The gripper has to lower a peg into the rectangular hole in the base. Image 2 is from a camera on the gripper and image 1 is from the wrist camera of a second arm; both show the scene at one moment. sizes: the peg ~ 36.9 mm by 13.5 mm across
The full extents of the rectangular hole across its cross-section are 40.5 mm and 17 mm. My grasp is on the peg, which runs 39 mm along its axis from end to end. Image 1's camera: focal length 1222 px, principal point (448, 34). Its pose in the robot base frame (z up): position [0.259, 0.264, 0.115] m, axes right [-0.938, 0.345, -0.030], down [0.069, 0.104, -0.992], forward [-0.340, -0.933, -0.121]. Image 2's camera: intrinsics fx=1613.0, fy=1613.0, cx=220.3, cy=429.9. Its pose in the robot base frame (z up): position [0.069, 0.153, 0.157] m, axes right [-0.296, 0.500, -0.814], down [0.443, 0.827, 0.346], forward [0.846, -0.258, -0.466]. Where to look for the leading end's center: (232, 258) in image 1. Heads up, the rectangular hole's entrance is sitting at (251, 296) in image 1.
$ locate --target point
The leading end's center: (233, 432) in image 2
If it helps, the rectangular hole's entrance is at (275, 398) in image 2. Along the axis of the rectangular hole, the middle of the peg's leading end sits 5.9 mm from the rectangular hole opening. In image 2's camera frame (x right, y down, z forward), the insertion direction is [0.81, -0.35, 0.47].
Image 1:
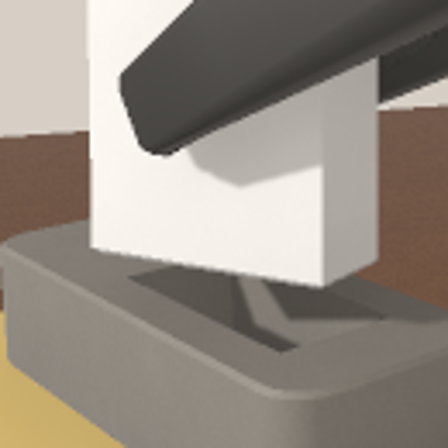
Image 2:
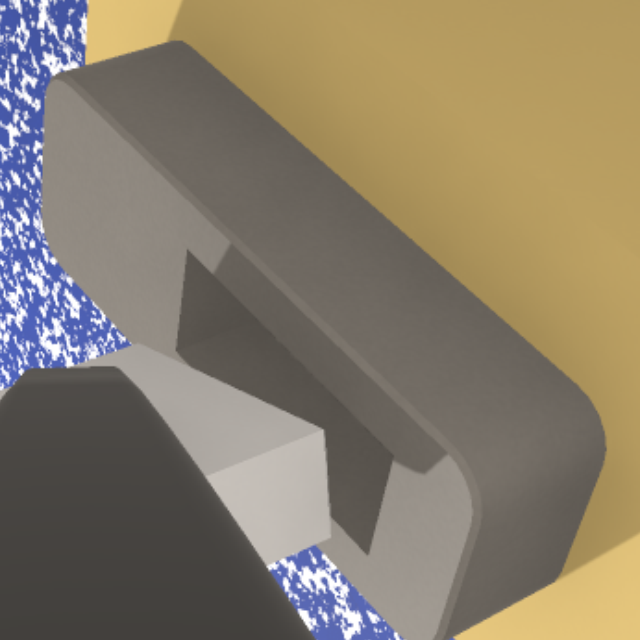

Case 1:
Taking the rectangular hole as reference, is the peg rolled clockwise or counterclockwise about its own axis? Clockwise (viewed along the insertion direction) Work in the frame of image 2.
counterclockwise
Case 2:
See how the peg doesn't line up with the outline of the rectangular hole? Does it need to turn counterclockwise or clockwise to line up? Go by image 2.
clockwise
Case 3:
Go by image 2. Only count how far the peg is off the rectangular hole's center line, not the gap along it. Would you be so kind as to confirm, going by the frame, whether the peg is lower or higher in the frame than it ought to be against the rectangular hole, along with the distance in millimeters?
Lower, 1.8 mm
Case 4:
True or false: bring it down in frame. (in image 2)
False
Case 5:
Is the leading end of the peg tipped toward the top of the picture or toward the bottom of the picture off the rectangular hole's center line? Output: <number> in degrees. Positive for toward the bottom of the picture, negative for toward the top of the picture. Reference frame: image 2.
2
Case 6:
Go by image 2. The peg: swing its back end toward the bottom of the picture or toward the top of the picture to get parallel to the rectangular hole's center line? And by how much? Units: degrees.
2° down
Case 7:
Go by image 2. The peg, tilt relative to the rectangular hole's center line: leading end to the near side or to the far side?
far side
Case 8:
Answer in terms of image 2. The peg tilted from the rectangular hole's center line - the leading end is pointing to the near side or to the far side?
far side
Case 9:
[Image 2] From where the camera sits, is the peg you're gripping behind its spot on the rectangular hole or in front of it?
Behind
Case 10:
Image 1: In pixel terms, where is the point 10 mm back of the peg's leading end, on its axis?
(232, 185)
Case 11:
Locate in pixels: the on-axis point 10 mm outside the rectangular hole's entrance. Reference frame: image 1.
(247, 224)
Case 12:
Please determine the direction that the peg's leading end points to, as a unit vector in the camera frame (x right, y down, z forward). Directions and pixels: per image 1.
[-0.01, 1.00, 0.09]
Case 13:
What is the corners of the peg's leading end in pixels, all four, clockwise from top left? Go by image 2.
(146, 347), (324, 431), (331, 528), (156, 434)
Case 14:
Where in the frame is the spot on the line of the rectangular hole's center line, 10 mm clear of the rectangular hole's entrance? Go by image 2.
(207, 427)
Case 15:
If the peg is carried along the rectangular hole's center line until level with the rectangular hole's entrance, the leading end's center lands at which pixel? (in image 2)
(273, 415)
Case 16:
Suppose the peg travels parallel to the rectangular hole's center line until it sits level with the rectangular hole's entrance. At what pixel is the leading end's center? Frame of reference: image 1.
(234, 301)
